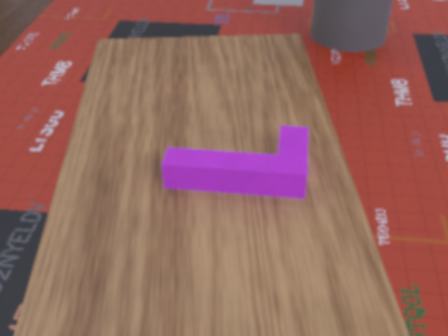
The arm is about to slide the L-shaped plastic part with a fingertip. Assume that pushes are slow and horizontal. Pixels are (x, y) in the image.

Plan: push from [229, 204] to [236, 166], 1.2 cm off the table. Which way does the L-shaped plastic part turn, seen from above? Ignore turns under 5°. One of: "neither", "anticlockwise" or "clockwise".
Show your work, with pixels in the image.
In the image, it goes mostly up.
The center of mass is at [251, 166].
The push's line passes left of the center of mass.
Pushing up, left of the center of mass, turns it clockwise.
Answer: clockwise
